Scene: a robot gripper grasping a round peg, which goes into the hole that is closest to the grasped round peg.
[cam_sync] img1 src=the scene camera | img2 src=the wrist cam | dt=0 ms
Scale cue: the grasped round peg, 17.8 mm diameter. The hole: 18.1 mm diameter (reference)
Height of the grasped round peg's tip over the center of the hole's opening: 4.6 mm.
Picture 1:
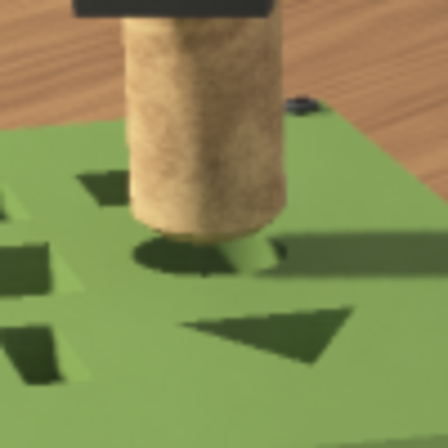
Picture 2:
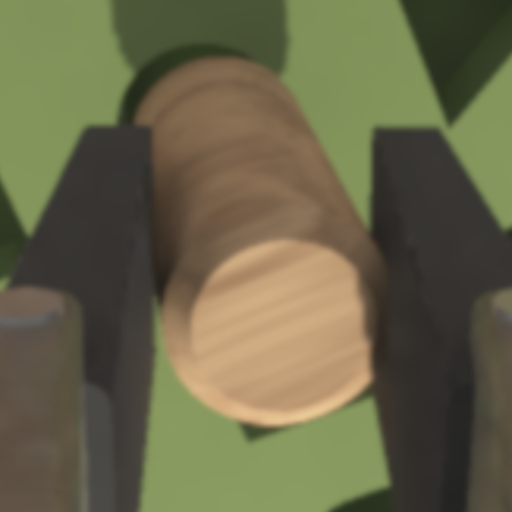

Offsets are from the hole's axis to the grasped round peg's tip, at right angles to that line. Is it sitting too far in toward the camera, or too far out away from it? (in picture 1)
Too far in toward the camera
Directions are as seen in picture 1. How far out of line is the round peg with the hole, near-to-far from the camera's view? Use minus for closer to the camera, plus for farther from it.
-1.6 mm
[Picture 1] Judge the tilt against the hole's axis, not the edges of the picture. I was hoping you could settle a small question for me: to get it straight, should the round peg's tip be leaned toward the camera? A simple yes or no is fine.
Yes
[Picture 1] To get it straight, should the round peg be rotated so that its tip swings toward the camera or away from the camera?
Toward the camera
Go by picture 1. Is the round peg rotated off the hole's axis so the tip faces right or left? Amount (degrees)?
Right, 1 deg
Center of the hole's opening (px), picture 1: (209, 253)
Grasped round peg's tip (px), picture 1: (209, 220)
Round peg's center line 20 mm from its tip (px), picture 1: (203, 60)
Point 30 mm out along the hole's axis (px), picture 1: (204, 6)
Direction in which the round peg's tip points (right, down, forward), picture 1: [0.12, 0.92, 0.37]
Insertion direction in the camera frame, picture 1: [0.08, 0.96, 0.28]
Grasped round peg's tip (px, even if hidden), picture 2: (217, 136)
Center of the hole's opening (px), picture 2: (202, 126)
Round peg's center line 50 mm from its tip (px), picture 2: (282, 323)
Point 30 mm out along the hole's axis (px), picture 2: (197, 219)
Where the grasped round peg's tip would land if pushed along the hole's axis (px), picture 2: (218, 124)
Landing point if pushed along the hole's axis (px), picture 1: (209, 257)
